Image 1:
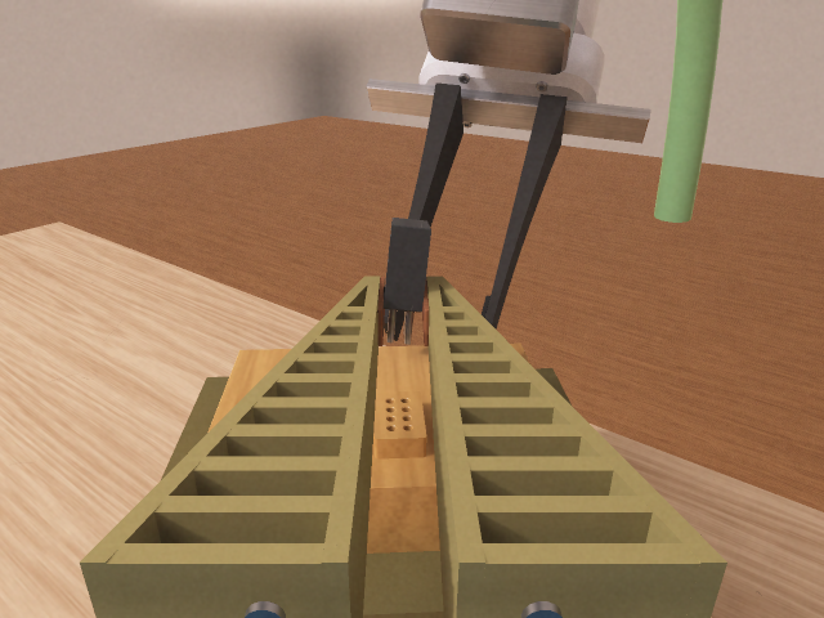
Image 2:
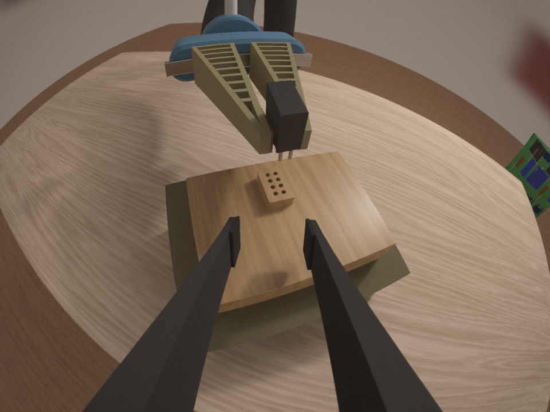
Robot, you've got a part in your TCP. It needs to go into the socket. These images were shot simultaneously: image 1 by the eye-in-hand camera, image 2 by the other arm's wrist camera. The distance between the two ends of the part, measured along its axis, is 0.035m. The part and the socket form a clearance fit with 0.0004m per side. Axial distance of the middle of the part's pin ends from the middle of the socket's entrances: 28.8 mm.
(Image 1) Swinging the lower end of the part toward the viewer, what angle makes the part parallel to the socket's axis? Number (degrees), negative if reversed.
-11
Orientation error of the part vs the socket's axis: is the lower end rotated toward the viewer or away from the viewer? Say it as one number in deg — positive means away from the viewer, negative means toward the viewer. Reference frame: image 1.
-11
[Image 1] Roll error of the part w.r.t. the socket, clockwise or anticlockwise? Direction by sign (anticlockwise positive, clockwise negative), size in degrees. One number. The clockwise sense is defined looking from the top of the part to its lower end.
-3
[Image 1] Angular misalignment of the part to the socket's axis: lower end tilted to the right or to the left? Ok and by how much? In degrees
left, 6°
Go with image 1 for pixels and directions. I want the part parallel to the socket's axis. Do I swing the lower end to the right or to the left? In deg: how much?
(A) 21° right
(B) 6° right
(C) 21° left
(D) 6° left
B
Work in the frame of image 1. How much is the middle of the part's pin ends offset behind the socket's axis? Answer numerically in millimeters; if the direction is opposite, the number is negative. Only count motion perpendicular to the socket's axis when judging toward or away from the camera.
-0.3
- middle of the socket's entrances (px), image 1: (398, 413)
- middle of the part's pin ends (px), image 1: (398, 335)
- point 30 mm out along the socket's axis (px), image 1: (398, 331)
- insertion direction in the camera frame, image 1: [0.00, 0.91, 0.41]
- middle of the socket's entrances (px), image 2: (275, 183)
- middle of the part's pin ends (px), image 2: (280, 146)
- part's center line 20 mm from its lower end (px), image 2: (283, 120)
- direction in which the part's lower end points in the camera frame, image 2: [-0.05, 0.37, 0.93]
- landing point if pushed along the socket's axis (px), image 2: (275, 182)
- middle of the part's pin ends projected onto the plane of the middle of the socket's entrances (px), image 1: (398, 414)
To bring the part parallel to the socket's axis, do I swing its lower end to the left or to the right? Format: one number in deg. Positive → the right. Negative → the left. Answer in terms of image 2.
-1
